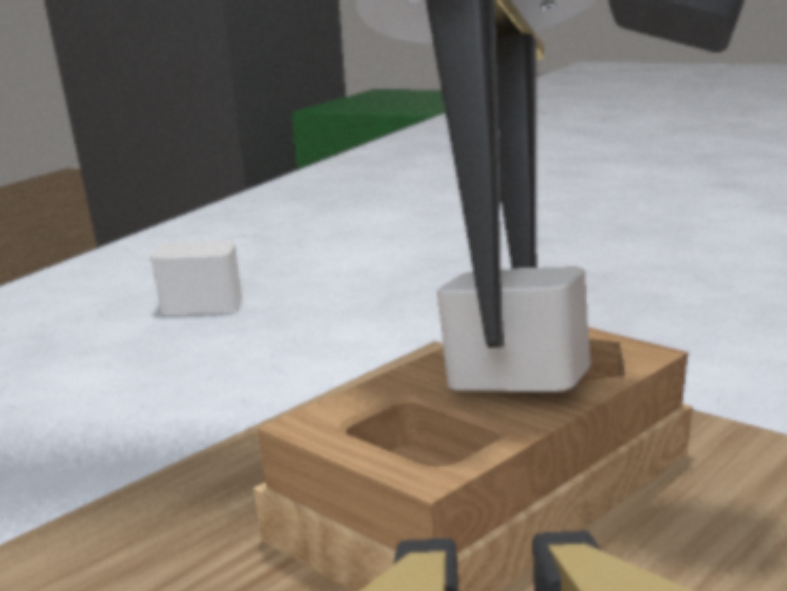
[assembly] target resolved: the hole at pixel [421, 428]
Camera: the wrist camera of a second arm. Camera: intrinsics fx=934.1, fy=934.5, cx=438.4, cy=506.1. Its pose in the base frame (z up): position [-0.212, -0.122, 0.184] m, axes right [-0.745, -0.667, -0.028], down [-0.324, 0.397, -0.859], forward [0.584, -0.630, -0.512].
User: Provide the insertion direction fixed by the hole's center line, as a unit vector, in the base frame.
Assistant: [0.00, 0.00, -1.00]
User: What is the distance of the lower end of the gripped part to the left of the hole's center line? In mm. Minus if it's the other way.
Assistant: -34.2
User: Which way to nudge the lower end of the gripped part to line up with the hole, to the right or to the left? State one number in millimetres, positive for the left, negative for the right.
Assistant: 34.2
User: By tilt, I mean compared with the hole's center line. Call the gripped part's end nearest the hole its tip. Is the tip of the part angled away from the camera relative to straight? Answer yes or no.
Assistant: no
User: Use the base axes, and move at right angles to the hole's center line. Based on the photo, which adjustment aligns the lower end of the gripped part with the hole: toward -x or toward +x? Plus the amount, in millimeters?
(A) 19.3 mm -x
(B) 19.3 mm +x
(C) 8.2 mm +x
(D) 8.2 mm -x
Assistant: C
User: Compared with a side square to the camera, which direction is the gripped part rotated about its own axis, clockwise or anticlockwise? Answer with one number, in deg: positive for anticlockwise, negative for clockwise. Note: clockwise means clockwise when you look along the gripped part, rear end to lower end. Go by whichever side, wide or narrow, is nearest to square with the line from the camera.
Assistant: -19
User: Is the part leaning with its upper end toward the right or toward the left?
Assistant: Its upper end is leaning toward the left.
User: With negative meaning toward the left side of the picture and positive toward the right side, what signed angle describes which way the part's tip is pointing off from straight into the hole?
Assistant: +5°
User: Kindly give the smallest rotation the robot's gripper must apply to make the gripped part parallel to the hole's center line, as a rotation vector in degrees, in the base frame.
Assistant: [-1, -8, 0]
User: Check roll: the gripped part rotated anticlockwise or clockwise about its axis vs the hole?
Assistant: Anticlockwise
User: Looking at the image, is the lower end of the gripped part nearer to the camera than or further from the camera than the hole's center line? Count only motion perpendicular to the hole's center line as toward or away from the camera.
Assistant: Further
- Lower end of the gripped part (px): [519, 377]
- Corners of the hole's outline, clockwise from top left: [336, 426], [405, 394], [507, 430], [440, 468]
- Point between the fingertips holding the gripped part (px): [513, 347]
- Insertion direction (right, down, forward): [0.03, 0.86, 0.51]
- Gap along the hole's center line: 6.3 mm
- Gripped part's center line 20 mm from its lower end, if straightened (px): [520, 323]
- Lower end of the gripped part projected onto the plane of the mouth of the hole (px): [519, 393]
